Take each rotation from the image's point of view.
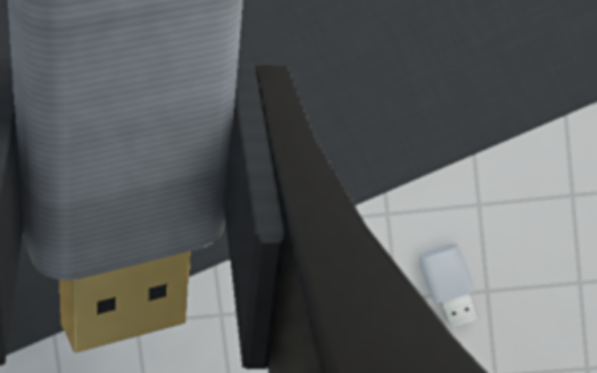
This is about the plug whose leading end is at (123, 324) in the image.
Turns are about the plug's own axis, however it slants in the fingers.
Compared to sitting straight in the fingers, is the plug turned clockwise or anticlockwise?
Anticlockwise

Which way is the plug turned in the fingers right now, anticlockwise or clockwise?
Anticlockwise

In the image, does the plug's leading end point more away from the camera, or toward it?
Away
